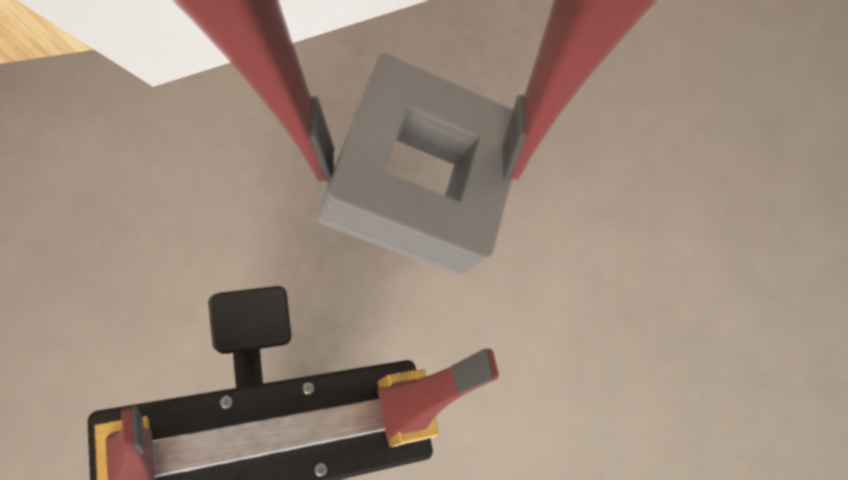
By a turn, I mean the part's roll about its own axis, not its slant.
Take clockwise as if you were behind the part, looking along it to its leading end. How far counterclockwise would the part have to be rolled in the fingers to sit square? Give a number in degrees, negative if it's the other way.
17.1

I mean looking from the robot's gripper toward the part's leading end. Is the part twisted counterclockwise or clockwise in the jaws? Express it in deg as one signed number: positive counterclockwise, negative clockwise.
-17.1

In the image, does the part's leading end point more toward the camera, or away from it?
Away

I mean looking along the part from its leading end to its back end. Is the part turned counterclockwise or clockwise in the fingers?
Counterclockwise

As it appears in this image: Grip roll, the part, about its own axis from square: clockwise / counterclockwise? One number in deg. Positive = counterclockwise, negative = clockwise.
-17.1
